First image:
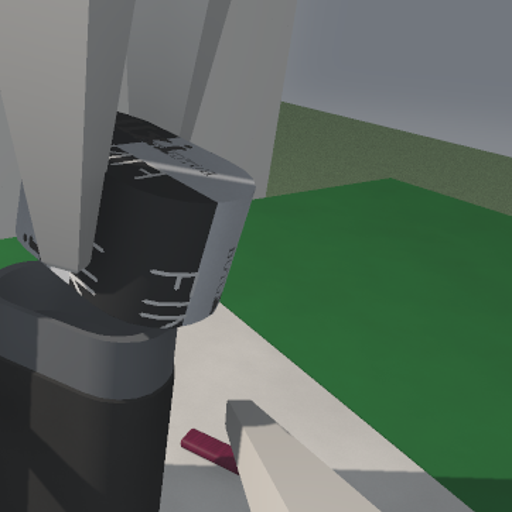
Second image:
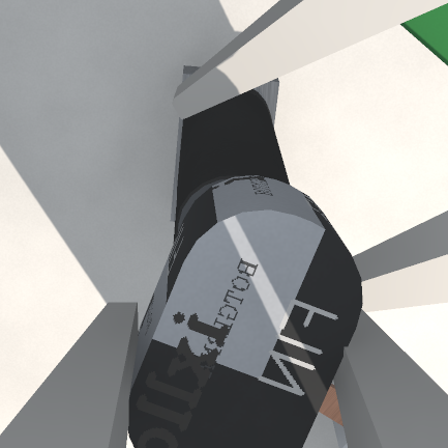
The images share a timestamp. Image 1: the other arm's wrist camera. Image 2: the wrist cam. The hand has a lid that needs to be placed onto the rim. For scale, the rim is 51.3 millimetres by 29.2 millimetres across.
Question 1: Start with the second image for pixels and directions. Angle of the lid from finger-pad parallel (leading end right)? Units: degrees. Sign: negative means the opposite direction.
-1.2
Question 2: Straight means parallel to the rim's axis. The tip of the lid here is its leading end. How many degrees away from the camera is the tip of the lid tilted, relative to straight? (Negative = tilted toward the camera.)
8.8°
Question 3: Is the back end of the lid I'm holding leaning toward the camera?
Yes.
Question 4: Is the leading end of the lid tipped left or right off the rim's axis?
Left
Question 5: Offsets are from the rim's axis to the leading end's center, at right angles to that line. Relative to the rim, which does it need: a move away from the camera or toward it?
away
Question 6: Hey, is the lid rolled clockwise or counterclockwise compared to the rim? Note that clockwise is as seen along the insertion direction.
Clockwise
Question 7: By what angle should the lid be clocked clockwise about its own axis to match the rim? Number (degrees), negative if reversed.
-16.7
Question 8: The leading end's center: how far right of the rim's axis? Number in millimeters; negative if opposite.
0
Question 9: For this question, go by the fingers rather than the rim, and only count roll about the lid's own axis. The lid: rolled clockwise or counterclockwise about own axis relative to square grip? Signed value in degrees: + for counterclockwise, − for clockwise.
-21.9
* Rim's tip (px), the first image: (78, 296)
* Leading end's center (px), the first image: (112, 261)
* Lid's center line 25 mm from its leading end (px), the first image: (133, 163)
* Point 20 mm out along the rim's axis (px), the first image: (80, 221)
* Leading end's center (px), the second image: (233, 299)
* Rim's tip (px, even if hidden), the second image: (235, 307)
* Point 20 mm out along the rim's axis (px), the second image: (239, 357)
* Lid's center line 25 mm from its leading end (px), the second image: (241, 349)
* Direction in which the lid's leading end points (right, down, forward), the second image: [-0.01, -0.15, 0.99]
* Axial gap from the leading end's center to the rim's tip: 11 mm
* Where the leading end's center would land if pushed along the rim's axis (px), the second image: (231, 274)
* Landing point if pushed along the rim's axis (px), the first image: (109, 303)
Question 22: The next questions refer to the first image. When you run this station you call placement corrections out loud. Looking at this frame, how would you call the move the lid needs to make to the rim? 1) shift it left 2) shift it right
1
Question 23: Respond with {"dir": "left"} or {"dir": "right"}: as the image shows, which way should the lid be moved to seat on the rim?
{"dir": "left"}
